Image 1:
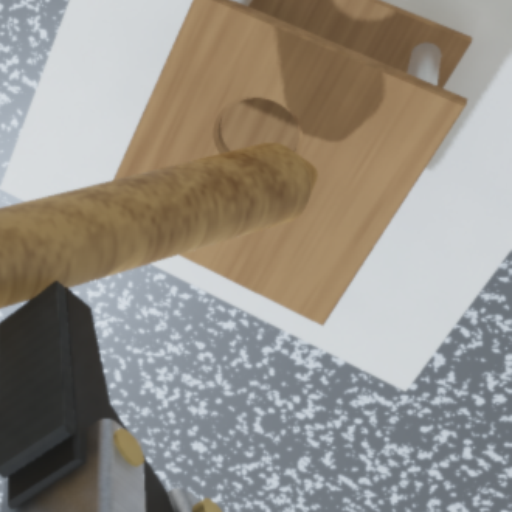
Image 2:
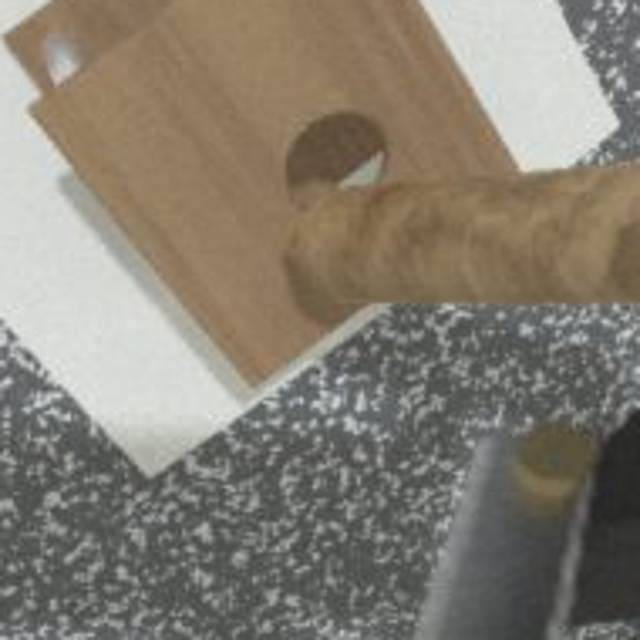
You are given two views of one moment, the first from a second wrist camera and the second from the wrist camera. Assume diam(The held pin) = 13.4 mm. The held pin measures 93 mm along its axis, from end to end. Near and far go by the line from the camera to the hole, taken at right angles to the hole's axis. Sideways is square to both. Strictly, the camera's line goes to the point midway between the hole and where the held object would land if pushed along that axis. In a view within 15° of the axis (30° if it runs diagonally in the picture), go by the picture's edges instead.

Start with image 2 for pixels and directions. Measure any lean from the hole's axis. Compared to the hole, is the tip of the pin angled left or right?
Left.

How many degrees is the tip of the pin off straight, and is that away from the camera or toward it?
2°, away from the camera

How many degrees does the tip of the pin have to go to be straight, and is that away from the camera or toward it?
2°, toward the camera

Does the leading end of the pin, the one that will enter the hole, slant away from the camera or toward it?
away

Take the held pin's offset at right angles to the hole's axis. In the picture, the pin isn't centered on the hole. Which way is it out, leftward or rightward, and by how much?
Leftward, 10 mm
